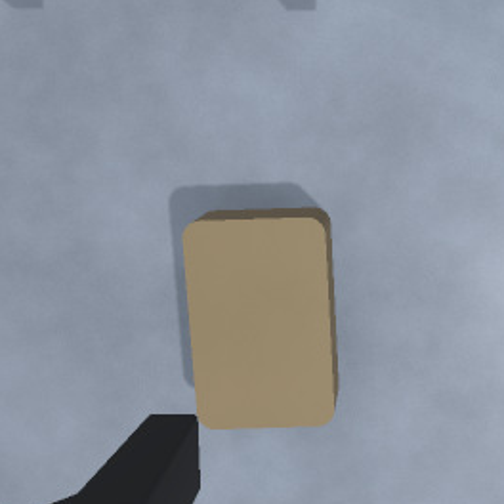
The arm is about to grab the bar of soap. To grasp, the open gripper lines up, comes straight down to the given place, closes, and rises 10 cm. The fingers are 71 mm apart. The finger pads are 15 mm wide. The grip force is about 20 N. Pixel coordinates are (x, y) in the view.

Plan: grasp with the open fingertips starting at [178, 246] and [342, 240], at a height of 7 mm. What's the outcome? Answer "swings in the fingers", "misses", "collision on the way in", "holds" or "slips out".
holds
